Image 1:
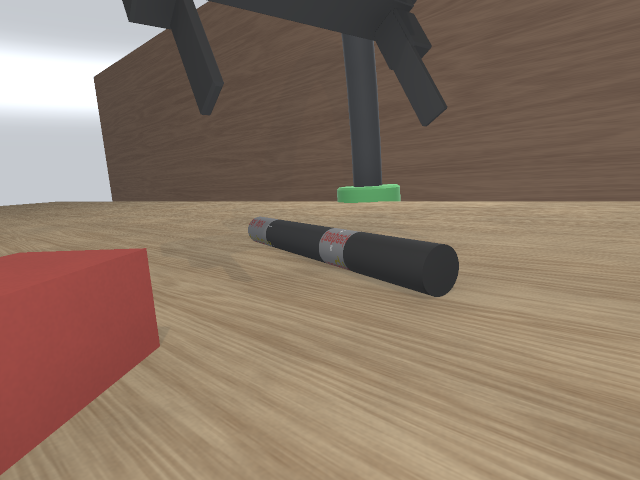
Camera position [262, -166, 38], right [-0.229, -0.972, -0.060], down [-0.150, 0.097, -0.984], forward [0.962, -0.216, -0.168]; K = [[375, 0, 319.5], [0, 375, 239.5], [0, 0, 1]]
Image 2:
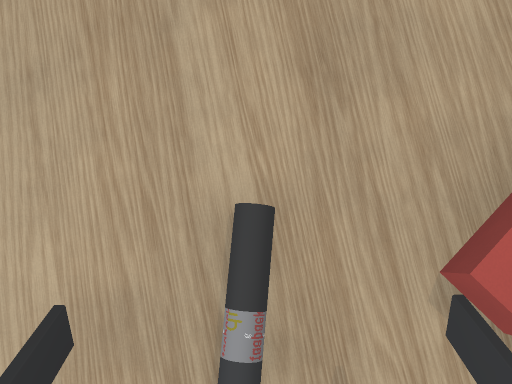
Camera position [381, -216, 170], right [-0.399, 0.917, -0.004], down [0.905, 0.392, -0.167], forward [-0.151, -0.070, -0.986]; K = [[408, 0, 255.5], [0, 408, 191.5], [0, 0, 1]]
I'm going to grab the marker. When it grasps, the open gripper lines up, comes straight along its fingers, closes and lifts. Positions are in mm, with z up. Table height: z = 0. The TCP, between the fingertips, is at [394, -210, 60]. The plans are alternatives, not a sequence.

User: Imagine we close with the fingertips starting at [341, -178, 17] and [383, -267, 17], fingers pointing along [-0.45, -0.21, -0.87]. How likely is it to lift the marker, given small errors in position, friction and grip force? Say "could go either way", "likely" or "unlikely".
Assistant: unlikely

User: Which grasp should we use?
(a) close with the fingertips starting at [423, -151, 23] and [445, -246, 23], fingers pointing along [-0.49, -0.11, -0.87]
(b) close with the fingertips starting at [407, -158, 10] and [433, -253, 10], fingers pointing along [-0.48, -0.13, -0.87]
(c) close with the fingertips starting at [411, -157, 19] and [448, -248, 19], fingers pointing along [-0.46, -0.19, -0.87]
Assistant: (b)

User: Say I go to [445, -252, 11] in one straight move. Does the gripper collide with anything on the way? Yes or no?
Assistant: Yes

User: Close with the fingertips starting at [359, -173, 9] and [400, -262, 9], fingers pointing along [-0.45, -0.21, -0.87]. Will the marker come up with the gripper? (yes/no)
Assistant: yes

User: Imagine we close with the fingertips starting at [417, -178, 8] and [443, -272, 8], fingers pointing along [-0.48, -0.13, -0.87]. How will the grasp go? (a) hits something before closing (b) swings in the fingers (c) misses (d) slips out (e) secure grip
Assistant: e

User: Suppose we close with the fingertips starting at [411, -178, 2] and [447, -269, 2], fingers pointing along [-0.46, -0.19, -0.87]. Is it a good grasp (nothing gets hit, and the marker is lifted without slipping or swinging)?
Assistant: No

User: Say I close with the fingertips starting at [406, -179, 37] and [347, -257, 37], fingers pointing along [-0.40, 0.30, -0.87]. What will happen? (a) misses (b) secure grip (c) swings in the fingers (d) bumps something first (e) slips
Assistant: a
